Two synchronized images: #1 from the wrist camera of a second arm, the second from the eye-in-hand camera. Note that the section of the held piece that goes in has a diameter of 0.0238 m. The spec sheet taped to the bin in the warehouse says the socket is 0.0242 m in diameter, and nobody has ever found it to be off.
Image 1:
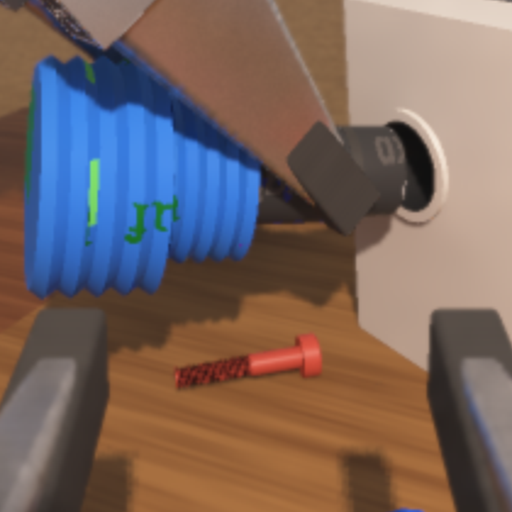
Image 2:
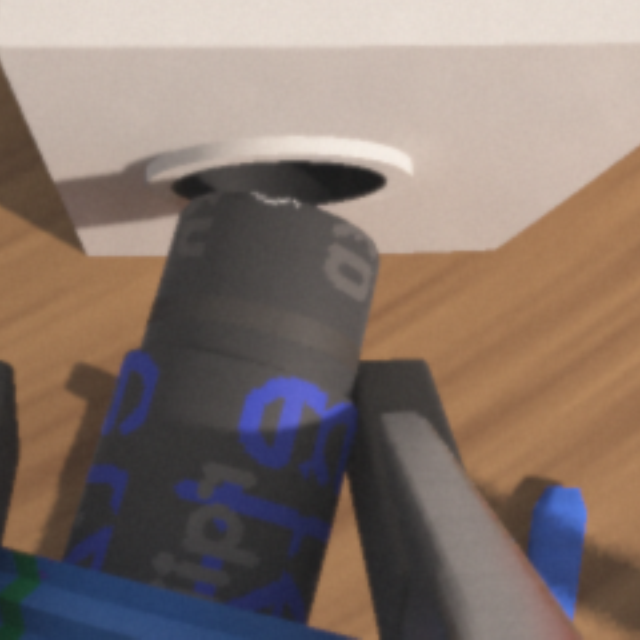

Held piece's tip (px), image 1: (388, 170)
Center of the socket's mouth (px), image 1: (404, 166)
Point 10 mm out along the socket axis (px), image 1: (375, 174)
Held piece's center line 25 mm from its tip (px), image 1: (301, 171)
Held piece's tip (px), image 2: (280, 234)
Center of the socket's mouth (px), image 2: (279, 186)
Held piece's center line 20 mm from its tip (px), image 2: (238, 398)
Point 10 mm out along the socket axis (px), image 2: (281, 271)
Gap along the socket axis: 5.7 mm
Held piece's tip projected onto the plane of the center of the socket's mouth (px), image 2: (279, 186)
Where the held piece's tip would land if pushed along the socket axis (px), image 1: (404, 165)
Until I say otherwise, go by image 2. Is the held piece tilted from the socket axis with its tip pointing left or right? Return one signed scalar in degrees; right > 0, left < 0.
14
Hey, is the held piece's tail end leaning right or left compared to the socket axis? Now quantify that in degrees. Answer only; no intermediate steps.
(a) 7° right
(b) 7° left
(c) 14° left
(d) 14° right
c
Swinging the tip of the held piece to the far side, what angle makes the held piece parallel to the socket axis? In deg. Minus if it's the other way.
-10
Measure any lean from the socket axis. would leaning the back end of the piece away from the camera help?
yes
